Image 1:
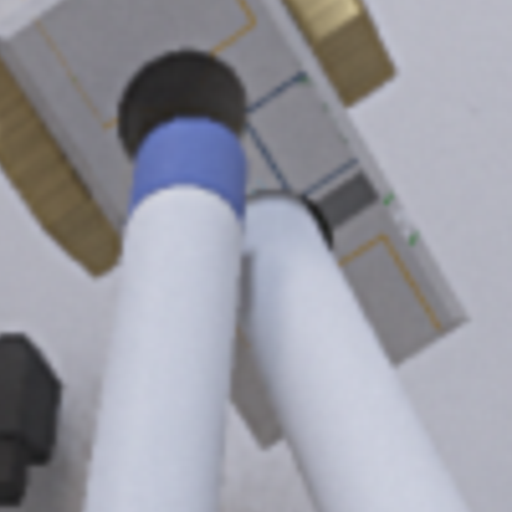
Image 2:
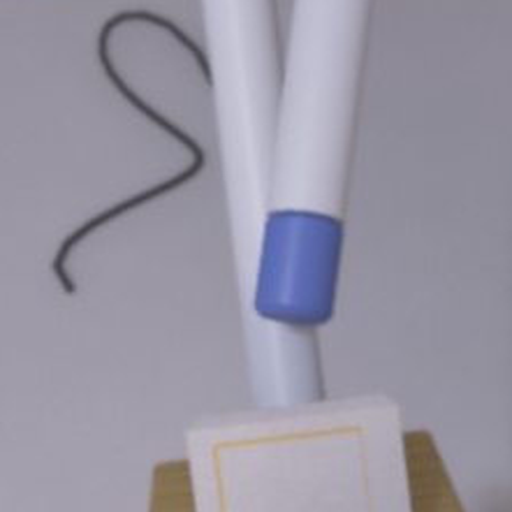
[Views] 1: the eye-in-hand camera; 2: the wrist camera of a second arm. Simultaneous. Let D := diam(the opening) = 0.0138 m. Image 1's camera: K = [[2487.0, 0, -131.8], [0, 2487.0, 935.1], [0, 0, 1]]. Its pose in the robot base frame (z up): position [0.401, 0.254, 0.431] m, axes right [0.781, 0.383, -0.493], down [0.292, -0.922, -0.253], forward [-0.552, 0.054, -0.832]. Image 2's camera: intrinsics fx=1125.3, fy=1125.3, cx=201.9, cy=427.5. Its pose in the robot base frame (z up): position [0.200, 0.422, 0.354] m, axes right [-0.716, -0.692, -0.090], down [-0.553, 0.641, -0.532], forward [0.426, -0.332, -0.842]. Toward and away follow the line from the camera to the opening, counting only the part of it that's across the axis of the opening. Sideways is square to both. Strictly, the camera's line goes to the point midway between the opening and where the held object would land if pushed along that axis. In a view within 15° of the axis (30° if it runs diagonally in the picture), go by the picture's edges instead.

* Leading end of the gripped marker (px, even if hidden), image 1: [191, 166]
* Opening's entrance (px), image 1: [182, 117]
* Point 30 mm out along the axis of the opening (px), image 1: [221, 204]
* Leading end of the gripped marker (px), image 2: [291, 319]
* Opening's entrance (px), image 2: [293, 405]
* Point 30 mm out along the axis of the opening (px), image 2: [266, 192]
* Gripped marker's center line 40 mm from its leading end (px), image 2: [329, 43]
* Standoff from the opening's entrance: 12.0 mm
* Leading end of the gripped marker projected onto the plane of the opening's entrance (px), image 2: [302, 403]
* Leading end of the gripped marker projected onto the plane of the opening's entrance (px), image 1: [177, 133]

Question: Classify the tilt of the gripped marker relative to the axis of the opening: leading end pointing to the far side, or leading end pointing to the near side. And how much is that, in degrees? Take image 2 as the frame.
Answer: Near side, 5°

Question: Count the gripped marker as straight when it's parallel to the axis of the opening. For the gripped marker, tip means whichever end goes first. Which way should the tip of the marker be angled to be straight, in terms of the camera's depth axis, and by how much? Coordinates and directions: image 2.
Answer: Away from the camera, 5°

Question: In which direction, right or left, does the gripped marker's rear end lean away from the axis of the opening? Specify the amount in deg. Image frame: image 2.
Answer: Right, 15°

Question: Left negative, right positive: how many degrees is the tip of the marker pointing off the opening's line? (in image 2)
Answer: -15°

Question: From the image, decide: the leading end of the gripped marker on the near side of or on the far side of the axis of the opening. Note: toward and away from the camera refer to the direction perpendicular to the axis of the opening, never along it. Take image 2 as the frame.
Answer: Far side

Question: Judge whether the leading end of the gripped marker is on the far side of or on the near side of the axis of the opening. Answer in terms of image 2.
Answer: Far side
